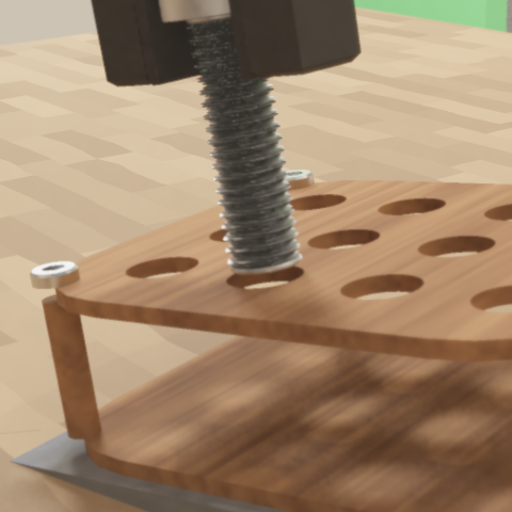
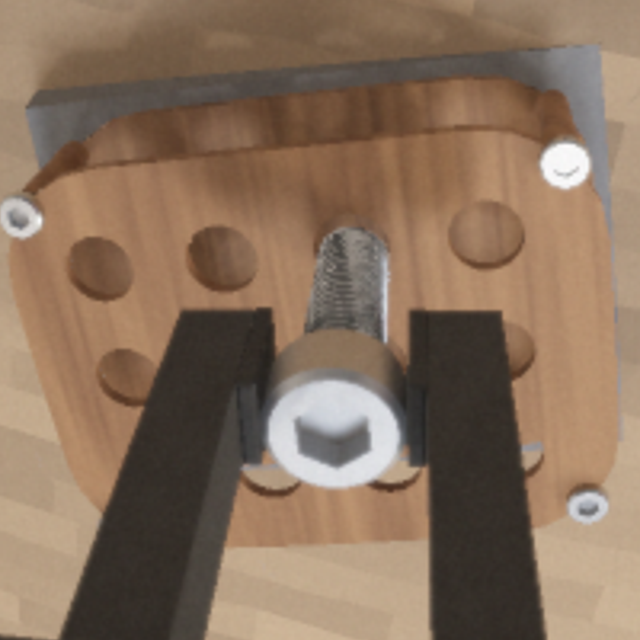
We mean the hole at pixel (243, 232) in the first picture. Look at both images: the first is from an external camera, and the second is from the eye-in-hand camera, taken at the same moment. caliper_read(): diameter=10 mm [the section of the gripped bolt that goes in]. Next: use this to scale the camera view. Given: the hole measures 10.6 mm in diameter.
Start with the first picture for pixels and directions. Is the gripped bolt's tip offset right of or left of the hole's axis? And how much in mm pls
2.5 mm right
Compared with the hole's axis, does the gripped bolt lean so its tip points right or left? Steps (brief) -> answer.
Tip at (265, 265)
30 mm back along its center line: (227, 37)
If it were straight, that would be at (235, 37)
The difference has a component of 7.7 px left
At about 7.91 px/mm, that's 7.7 / 7.91 = 1.0 mm
Its back end leans asin(1.0 / 30) = 2° that way, so its tip points right
Answer: Right
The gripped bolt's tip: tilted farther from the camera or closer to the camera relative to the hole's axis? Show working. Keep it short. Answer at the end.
If it were straight, the gripped bolt would be seen about 75° from end-on
It's seen about 77° from end-on
Its back end leans 77 - 75 = 2° farther from the camera, so its tip points closer to the camera
Answer: Closer
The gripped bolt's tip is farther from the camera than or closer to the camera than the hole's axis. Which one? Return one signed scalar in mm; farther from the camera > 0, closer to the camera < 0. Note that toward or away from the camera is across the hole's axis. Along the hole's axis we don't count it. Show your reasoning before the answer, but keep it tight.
The first picture: tip at (265, 265), hole at (243, 232)
The second picture: tip at (353, 257), hole at (498, 352)
Let g be the gap along the axis, d the offset away from the first picture's camera, and s the offset to the right in the first picture
s ≈ 2.5 mm
In the first picture it looks -4.8 mm out along the axis: 0.97 g + 0.23 d = -4.8
In the second picture it looks -19.4 mm across the axis (right is positive): 0.69 d - 0.73 s = -19.4
Solving: g = 1.1 mm, d = -25.5 mm
Answer: -25.5
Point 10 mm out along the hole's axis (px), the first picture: (234, 167)
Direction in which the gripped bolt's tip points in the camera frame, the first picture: [0.15, 0.94, 0.31]
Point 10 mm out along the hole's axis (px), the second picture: (500, 390)
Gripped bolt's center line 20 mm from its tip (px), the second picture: (345, 329)
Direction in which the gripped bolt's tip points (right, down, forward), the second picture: [0.00, -0.36, 0.93]
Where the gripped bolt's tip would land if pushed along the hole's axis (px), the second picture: (354, 253)
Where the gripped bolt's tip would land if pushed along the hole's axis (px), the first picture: (267, 274)
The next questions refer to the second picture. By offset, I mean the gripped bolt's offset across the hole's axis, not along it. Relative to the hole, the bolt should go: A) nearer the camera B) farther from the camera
B
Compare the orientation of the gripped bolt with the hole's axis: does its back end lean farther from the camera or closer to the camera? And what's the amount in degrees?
0 degrees
